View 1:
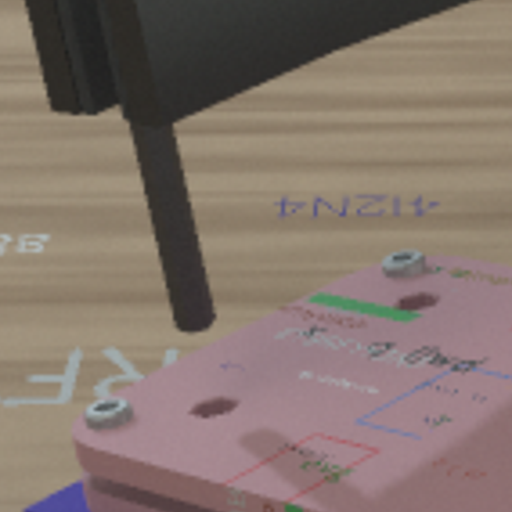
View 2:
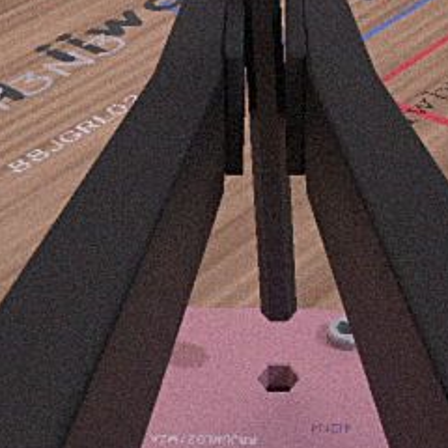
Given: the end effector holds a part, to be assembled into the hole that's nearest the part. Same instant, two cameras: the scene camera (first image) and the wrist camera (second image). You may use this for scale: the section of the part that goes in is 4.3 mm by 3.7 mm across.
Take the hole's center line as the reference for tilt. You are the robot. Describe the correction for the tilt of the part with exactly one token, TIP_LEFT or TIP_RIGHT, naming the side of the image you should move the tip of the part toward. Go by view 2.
TIP_LEFT

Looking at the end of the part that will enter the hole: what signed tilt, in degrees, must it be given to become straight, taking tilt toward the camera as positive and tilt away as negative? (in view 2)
-4°
